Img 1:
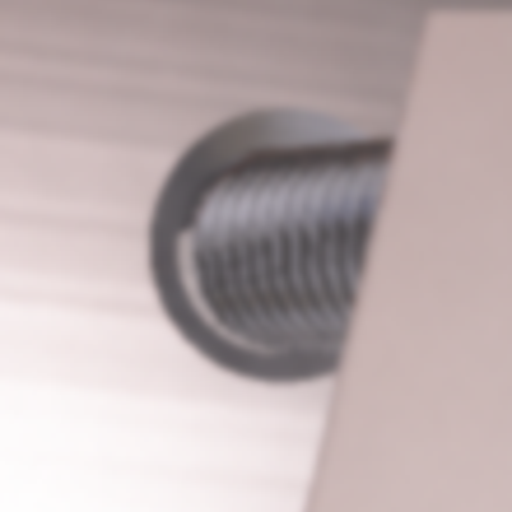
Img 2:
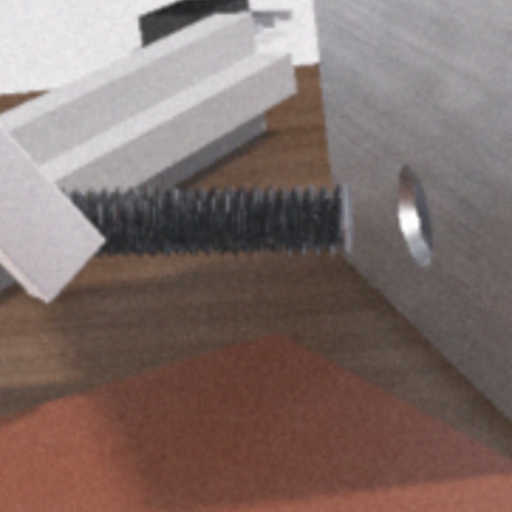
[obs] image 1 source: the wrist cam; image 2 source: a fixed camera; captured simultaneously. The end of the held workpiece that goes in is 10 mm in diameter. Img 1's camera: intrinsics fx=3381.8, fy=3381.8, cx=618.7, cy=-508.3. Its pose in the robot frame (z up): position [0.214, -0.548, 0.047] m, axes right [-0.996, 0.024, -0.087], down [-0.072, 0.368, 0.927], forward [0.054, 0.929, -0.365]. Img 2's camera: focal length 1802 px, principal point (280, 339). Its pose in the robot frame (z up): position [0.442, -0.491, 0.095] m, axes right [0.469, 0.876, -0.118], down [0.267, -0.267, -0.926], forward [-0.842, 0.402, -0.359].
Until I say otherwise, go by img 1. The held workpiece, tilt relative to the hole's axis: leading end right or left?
left
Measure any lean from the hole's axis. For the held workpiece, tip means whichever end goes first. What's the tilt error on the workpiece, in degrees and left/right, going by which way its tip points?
19° left
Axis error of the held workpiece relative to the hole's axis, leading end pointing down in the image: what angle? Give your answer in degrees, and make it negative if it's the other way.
-6
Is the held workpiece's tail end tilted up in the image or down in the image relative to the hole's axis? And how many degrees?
down, 6°
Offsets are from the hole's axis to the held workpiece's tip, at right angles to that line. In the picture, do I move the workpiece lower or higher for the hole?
Move it higher in the picture.
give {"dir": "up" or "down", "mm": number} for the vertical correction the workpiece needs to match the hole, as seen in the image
{"dir": "up", "mm": 1.6}
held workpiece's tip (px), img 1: (277, 248)
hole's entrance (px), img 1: (284, 243)
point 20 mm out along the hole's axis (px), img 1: (335, 184)
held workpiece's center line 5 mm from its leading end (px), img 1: (322, 247)
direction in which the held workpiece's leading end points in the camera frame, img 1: [-0.52, 0.20, 0.83]
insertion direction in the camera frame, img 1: [-0.21, 0.34, 0.92]
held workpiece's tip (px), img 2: (350, 219)
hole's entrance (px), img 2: (414, 215)
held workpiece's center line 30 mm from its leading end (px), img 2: (130, 222)
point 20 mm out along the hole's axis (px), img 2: (274, 243)
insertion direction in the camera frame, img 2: [0.96, -0.20, 0.20]
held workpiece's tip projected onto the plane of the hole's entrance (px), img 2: (416, 206)
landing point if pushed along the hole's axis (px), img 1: (256, 273)
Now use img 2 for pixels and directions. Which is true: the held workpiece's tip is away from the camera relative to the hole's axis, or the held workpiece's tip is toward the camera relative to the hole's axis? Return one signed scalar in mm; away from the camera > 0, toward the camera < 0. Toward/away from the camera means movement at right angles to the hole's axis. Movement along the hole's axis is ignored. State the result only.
-1.8
